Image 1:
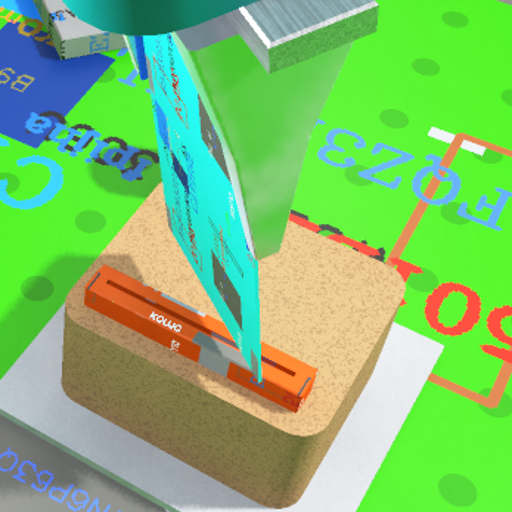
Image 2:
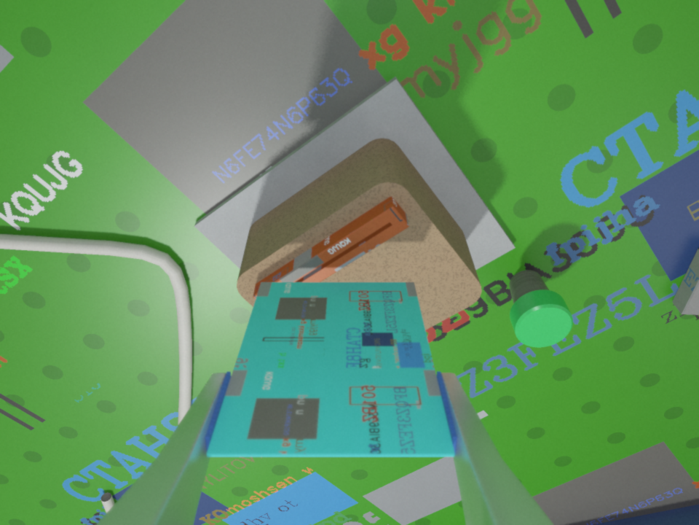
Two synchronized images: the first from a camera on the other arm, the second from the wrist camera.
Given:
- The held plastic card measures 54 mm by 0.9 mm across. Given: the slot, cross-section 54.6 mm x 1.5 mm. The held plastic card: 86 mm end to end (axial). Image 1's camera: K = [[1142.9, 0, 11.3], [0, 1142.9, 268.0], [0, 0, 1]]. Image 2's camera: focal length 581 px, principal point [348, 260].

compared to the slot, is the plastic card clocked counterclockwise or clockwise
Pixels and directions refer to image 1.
clockwise

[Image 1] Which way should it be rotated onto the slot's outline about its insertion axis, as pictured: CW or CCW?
CCW

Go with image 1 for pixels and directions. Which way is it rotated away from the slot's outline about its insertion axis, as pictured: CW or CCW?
CW

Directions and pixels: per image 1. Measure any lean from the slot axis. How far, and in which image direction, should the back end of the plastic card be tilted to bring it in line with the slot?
9° to the right

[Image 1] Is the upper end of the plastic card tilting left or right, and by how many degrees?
Left, 9 degrees

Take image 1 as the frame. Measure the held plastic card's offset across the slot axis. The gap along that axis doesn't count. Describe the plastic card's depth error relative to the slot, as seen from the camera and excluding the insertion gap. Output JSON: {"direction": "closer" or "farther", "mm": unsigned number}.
{"direction": "farther", "mm": 5.7}

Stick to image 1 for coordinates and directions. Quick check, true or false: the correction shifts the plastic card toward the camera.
True

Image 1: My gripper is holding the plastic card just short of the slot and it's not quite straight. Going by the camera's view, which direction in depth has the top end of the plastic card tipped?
Toward the camera

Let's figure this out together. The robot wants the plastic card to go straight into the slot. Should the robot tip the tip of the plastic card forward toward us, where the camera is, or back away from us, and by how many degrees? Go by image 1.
Forward toward us, 7 degrees.

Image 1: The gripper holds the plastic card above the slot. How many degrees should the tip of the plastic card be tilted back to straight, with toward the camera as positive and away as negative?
+7°

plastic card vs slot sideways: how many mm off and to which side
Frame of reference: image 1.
2.3 mm, right

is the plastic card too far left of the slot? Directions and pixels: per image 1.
no

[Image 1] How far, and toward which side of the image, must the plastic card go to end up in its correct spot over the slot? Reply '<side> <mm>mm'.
left 2.3mm
